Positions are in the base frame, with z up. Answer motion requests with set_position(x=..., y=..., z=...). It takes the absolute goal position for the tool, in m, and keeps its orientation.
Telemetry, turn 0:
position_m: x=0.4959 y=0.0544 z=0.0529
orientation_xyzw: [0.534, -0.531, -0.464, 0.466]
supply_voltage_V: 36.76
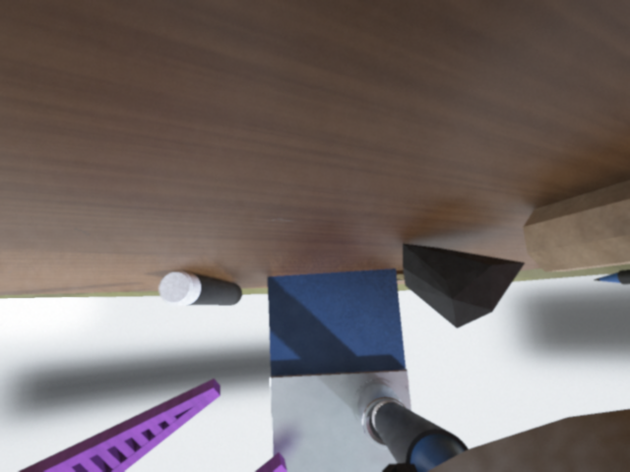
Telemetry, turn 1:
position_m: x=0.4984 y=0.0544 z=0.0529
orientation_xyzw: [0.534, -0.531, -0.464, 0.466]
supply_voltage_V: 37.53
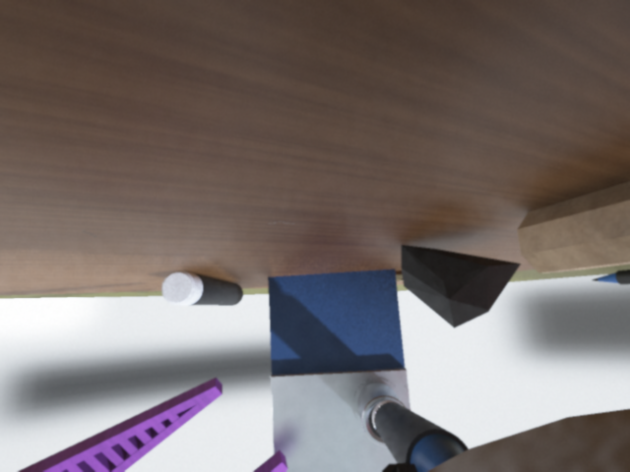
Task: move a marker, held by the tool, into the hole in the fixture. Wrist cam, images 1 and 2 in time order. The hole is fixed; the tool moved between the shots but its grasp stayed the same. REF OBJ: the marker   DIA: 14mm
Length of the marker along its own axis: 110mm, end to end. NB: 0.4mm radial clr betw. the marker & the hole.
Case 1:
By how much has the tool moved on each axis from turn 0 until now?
x=0.0025 y=0.0000 z=0.0000

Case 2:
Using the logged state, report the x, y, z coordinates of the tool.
x=0.4984 y=0.0544 z=0.0529
